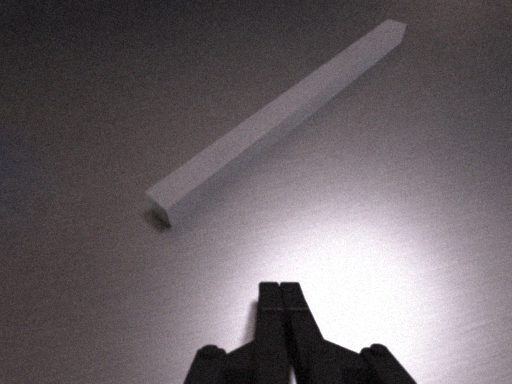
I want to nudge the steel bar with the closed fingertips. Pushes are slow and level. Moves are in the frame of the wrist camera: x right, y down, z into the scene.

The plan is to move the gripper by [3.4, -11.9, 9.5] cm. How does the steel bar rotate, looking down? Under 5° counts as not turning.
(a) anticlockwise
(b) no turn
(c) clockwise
b
